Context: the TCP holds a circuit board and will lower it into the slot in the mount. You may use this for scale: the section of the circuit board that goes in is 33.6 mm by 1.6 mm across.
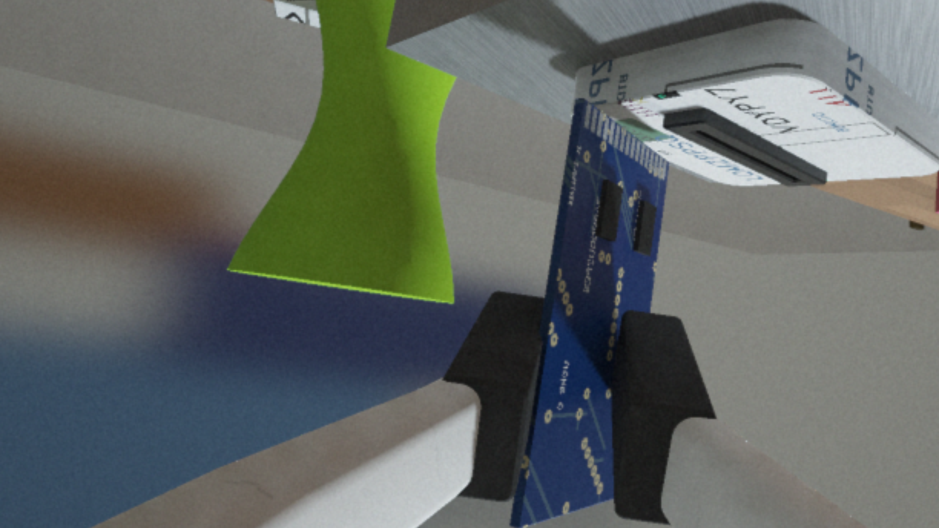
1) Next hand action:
Turn the circuit board 18 degrees counterclockwise, as seen from its tail end. Shift the circuit board 21.9 mm right and 15.0 mm away from the camera. Then push it straight in.
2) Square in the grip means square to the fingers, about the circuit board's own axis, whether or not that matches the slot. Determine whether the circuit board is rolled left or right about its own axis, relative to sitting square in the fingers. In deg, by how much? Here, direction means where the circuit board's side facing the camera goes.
Left, 30 degrees
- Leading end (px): (628, 133)
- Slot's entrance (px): (751, 158)
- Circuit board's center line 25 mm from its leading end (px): (607, 281)
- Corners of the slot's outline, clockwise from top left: (690, 132), (699, 131), (801, 181), (793, 181)
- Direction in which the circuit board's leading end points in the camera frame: [0.14, -0.98, 0.16]
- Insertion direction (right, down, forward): [0.14, -0.98, 0.16]
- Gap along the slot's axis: 2.1 mm
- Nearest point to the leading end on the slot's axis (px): (749, 170)
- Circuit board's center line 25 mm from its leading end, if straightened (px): (607, 281)
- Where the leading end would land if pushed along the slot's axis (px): (629, 121)
